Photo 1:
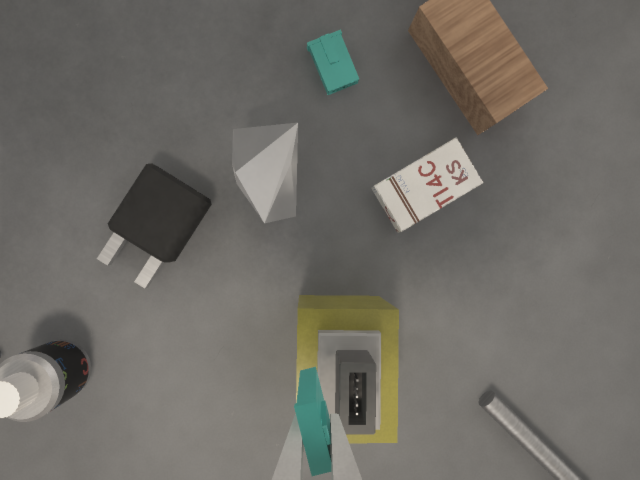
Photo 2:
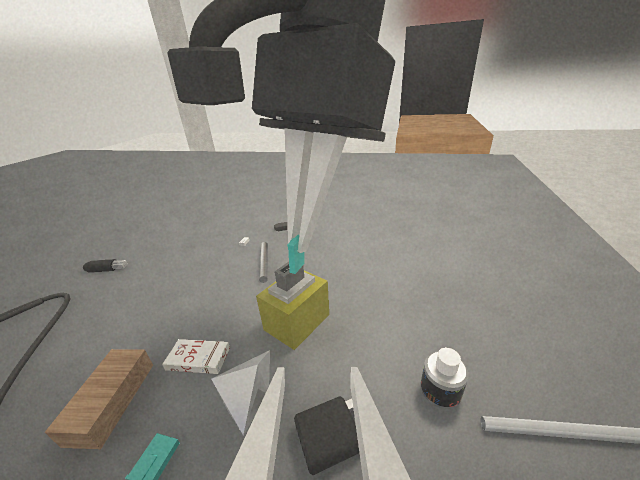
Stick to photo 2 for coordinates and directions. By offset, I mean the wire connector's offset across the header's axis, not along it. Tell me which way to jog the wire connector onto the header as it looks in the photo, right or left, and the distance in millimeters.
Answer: Left, 7.3 millimeters
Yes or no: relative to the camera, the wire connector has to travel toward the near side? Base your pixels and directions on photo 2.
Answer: No
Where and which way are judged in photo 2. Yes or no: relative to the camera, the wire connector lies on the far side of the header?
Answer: No
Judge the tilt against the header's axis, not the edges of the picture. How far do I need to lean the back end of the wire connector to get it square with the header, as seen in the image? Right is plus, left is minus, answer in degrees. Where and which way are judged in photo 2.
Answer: -4°
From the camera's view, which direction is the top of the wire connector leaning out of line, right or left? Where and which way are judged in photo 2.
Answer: Right
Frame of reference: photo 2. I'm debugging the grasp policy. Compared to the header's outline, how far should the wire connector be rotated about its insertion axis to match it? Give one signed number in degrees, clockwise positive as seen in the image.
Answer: 15°
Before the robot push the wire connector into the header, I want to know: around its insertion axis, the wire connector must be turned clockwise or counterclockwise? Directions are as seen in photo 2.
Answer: Clockwise
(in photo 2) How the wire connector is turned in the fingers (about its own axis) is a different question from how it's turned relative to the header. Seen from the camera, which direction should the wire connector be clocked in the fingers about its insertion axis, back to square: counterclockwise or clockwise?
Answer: clockwise
